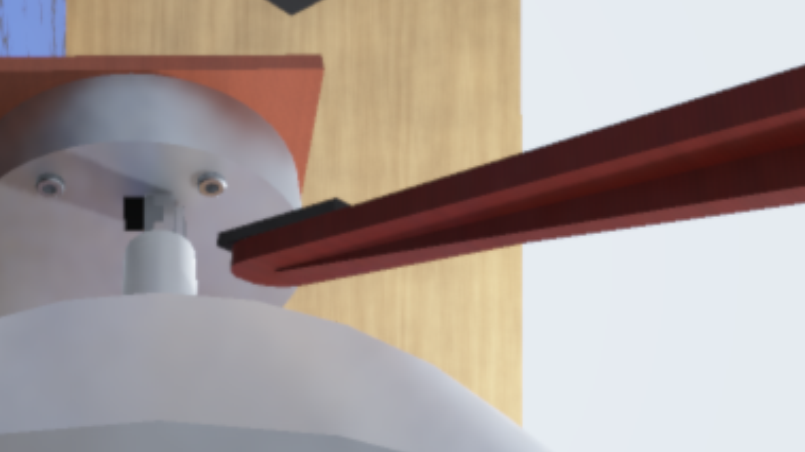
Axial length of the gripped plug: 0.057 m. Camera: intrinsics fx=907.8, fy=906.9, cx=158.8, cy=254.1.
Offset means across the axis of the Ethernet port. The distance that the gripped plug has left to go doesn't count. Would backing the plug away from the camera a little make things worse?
No

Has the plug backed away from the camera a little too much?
No

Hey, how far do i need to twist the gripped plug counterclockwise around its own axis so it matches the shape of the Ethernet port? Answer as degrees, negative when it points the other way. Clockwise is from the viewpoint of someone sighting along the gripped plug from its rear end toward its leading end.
2

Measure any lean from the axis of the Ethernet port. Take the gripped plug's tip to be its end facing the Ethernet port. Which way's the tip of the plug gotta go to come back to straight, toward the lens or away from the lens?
Toward
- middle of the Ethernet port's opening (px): (138, 213)
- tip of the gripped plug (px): (159, 215)
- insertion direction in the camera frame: [-0.01, -0.78, 0.63]
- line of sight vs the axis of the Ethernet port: 48°
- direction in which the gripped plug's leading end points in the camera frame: [0.00, -0.61, 0.80]
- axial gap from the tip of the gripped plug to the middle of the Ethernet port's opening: 1.5 mm
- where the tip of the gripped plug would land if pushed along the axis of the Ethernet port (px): (159, 210)
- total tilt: 14°
